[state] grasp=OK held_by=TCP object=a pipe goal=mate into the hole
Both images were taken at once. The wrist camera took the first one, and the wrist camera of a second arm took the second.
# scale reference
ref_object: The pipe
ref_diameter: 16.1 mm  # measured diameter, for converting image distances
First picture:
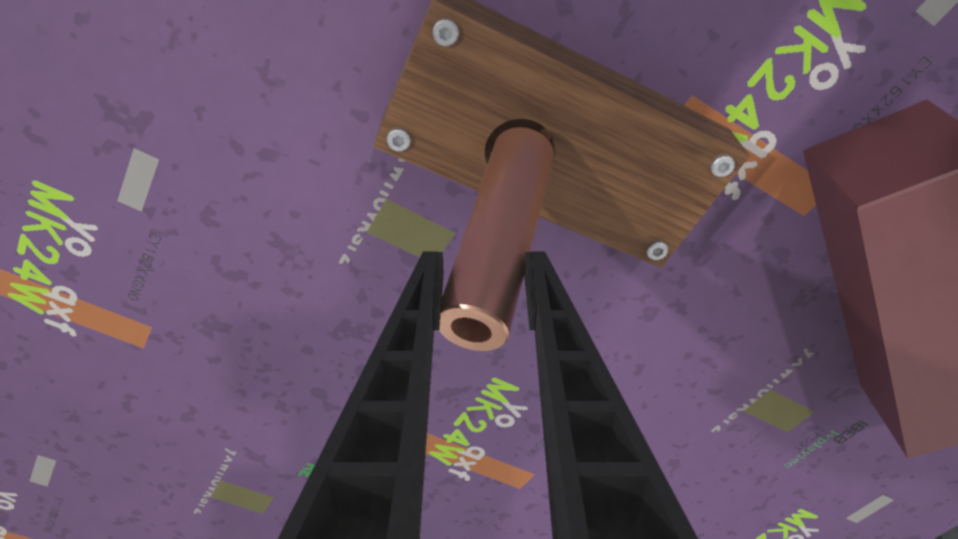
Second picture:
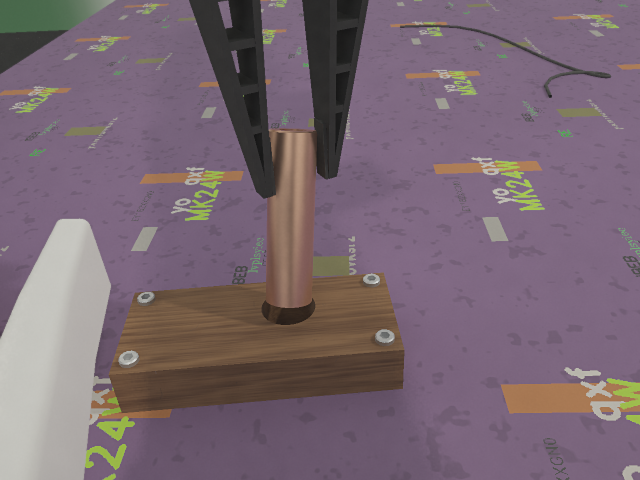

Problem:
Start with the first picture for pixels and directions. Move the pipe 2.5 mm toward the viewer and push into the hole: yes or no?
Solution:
No. That move goes the wrong way. Tilt the pipe's tail end 15° to the right and 12° toward the viewer, pivoting on its leading end. Shift the pipe 2.5 mm away from the viewer. Then slide it straight in.
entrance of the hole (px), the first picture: (519, 152)
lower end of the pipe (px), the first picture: (523, 152)
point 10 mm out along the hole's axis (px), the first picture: (521, 169)
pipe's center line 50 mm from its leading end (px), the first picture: (480, 298)
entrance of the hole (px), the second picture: (288, 307)
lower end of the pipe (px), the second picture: (288, 299)
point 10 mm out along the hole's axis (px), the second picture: (286, 284)
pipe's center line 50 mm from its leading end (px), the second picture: (292, 156)
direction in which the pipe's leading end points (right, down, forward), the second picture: [-0.03, 0.97, 0.24]
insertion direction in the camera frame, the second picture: [0.05, 0.84, 0.54]
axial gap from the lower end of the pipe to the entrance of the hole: 5.4 mm
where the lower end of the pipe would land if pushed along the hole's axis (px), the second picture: (290, 311)
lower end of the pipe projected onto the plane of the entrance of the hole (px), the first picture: (522, 143)
